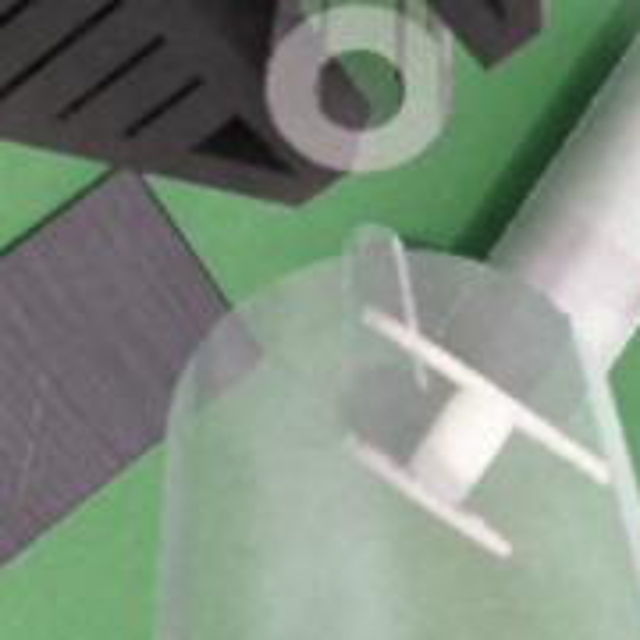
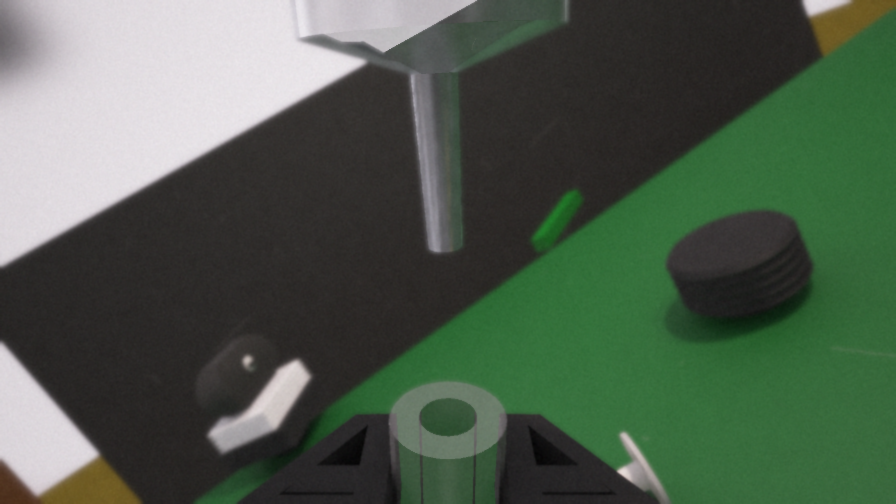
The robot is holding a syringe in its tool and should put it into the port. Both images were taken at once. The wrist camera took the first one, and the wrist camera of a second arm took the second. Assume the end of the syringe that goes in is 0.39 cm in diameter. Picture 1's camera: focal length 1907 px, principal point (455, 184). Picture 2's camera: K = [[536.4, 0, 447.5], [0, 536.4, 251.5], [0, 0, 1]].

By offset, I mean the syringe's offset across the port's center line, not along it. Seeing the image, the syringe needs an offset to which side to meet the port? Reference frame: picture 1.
The left

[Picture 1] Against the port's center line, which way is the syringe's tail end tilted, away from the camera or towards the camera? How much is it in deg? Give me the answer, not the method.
Towards, 1°

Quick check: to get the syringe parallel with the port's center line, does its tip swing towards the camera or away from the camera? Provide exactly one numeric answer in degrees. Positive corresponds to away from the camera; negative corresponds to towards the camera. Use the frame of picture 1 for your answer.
-1

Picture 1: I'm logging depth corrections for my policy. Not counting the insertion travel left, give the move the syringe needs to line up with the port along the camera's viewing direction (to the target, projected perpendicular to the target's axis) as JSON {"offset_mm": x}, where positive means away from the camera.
{"offset_mm": -1}

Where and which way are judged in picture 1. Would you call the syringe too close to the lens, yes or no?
No

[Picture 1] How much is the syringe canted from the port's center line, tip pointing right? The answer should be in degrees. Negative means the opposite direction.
-4
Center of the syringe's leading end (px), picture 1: (371, 248)
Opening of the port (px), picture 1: (359, 90)
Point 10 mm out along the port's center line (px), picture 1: (355, 166)
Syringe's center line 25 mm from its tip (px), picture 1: (401, 535)
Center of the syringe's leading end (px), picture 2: (445, 246)
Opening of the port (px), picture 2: (447, 416)
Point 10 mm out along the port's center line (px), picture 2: (447, 329)
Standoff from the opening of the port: 1.8 cm
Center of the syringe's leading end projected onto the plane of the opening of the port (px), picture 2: (445, 406)
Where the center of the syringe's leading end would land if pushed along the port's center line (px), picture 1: (376, 104)
